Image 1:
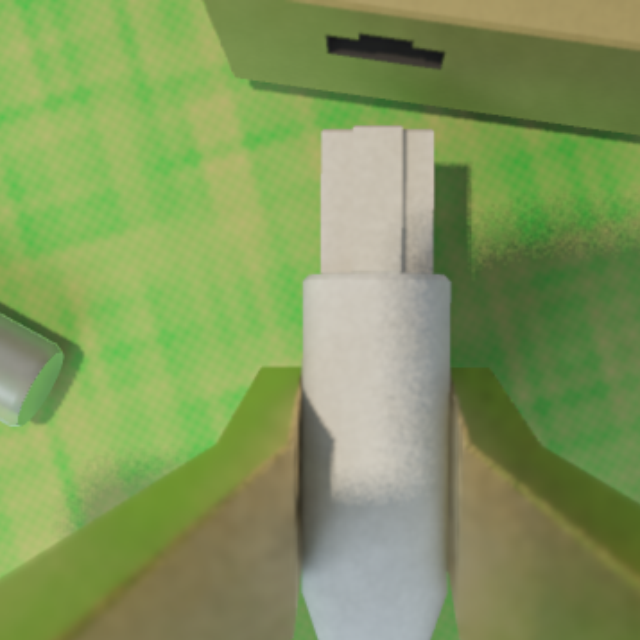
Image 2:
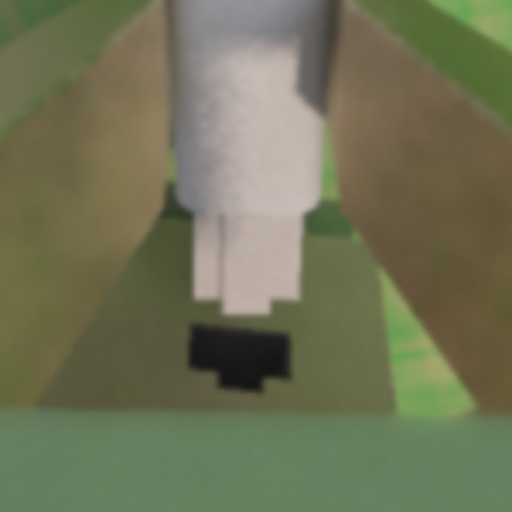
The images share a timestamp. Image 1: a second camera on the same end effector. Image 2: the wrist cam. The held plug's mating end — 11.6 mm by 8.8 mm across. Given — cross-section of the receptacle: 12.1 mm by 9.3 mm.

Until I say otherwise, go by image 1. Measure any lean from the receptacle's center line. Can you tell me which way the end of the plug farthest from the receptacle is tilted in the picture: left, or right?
Right

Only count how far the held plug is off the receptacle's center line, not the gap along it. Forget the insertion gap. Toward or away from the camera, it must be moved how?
Toward the camera

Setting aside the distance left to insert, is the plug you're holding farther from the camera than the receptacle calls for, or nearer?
Farther
